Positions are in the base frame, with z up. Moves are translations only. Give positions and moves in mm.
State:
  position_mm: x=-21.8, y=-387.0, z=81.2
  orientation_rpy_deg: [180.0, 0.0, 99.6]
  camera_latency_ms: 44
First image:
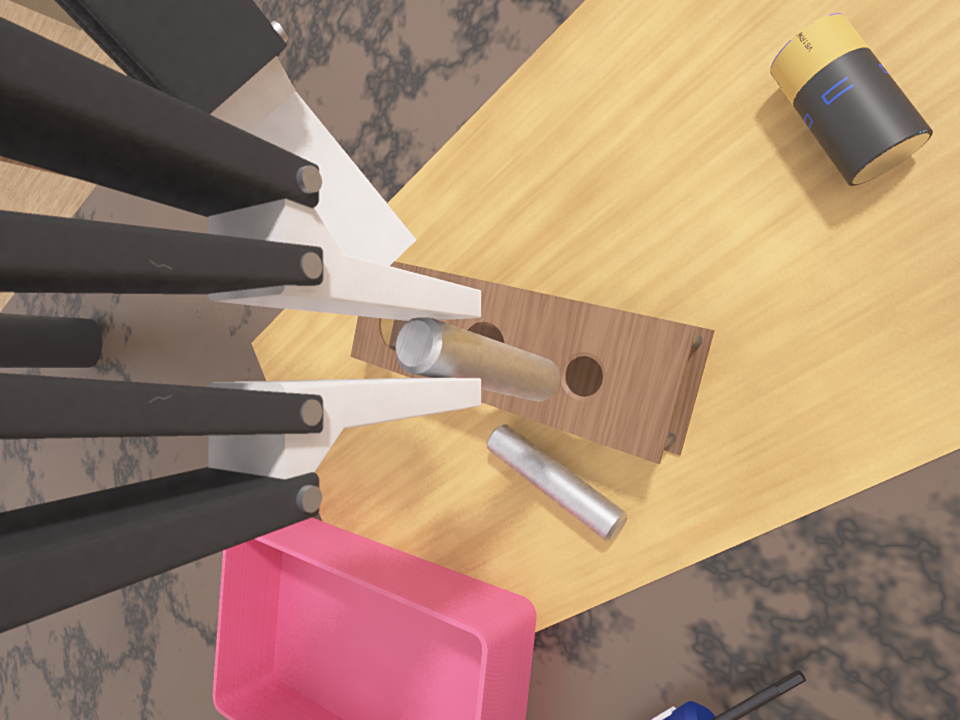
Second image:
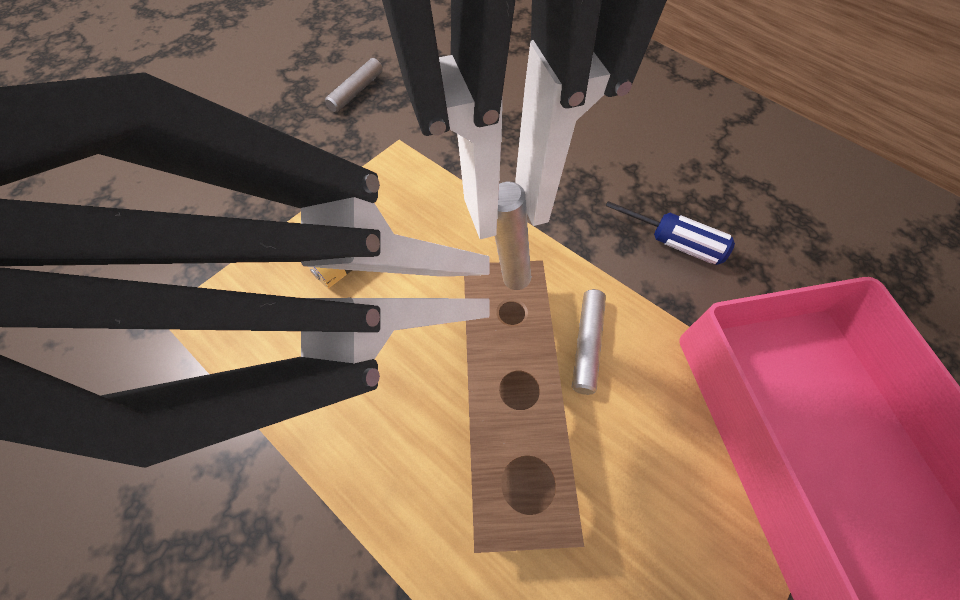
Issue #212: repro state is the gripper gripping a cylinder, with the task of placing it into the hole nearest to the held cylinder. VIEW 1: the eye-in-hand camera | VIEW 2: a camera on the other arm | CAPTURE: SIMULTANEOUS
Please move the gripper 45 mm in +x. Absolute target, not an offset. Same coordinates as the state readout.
x=23.2, y=-387.0, z=81.2

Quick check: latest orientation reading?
[180.0, 0.0, 99.6]

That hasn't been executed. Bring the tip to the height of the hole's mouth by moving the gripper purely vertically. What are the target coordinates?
x=-21.8, y=-387.0, z=44.6
